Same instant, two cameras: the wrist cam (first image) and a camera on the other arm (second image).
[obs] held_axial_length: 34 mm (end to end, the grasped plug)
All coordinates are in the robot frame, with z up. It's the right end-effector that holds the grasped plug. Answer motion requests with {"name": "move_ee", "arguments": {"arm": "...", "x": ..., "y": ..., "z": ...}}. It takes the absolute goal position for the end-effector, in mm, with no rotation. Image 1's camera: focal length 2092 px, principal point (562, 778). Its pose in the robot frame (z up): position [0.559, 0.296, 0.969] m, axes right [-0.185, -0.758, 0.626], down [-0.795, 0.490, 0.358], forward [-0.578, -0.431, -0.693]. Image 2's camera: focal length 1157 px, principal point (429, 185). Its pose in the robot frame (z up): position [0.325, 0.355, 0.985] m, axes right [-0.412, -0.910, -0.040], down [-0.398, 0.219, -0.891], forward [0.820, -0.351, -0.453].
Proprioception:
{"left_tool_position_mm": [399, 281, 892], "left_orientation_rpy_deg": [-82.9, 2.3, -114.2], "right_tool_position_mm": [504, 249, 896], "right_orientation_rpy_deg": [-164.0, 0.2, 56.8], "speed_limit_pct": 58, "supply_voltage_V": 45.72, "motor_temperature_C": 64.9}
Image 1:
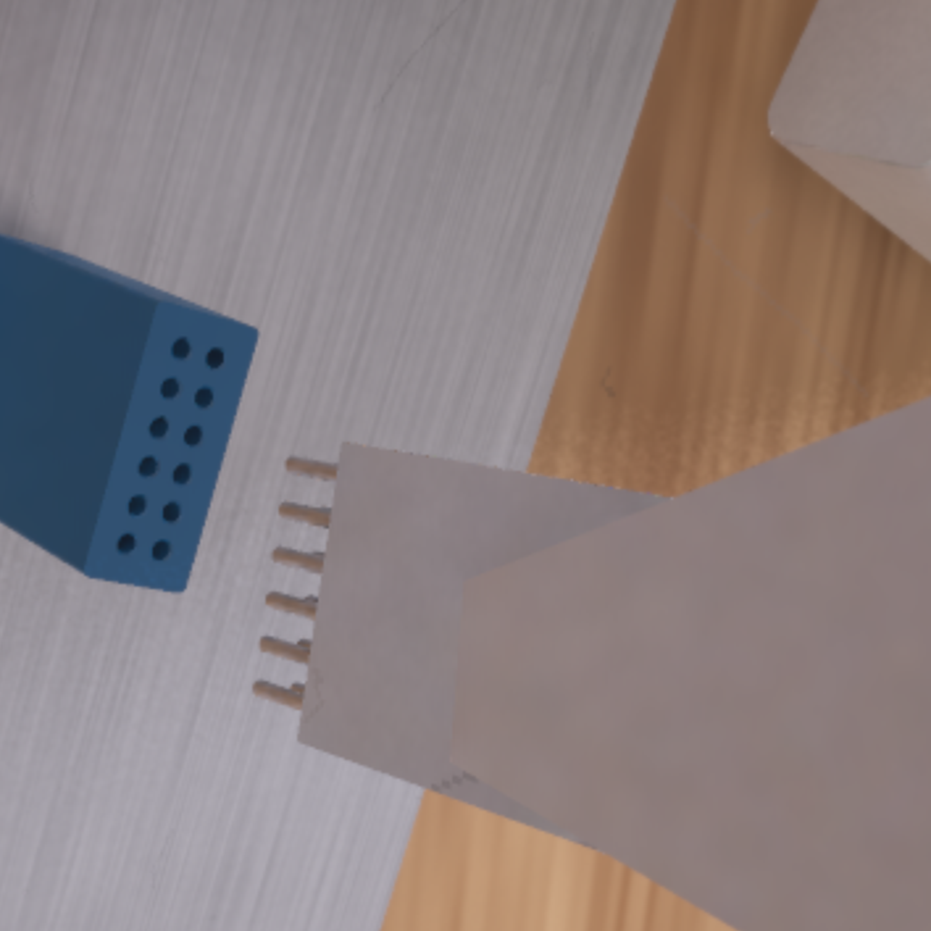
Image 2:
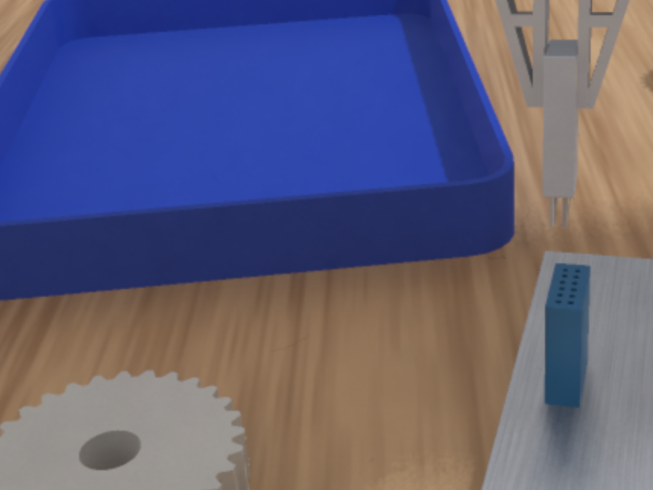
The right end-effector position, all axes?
[504, 249, 896]
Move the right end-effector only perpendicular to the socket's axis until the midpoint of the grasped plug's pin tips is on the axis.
{"name": "move_ee", "arguments": {"arm": "right", "x": 506, "y": 246, "z": 896}}
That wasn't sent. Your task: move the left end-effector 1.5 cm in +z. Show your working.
Now at [399, 281, 892]
Move by [0, 0, 15]
x: 399 + 0 = 399
y: 281 + 0 = 281
z: 892 + 15 = 907
=> {"name": "move_ee", "arguments": {"arm": "left", "x": 399, "y": 281, "z": 907}}
